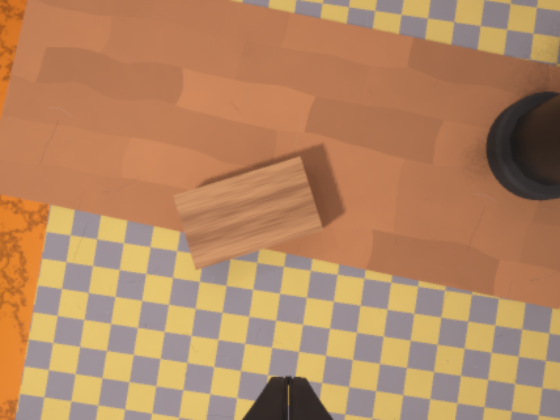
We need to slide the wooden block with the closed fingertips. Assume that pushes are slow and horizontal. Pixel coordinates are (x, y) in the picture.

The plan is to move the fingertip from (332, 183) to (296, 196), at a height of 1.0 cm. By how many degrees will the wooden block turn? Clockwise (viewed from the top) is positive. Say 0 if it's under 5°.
0
